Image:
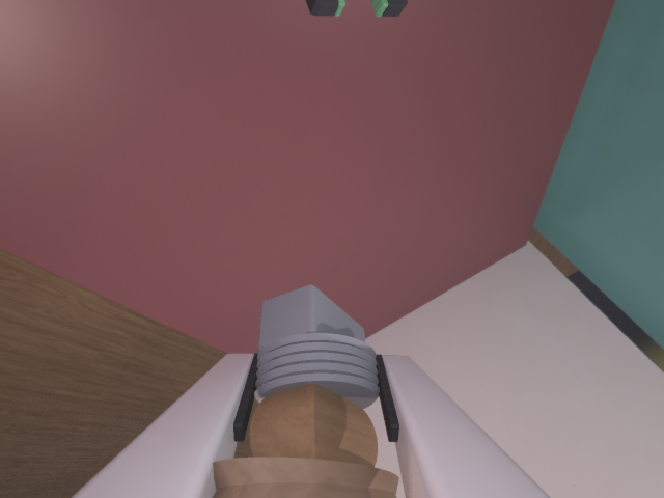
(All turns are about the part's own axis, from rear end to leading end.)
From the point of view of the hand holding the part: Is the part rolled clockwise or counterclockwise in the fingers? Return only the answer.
Counterclockwise
